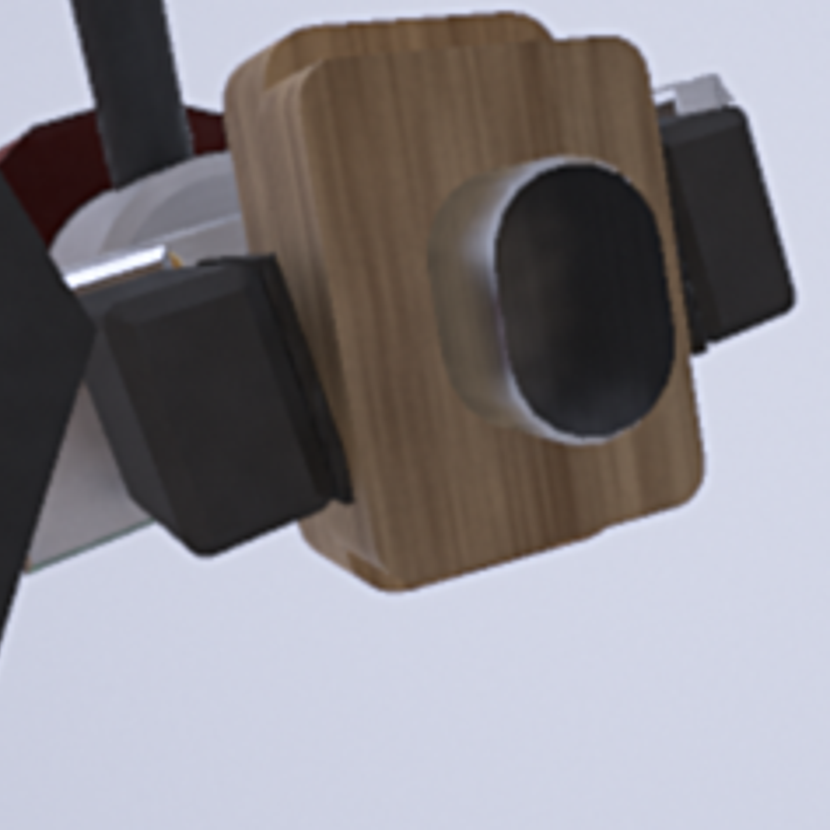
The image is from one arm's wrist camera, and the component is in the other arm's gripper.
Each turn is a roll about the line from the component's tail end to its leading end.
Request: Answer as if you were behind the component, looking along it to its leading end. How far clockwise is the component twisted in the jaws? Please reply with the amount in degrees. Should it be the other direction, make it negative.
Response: -9
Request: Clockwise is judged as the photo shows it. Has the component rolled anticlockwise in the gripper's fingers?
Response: no
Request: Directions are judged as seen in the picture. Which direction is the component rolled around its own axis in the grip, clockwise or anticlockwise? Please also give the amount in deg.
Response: 9 degrees clockwise
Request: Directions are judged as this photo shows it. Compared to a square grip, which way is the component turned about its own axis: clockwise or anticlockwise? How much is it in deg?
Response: 9 degrees clockwise
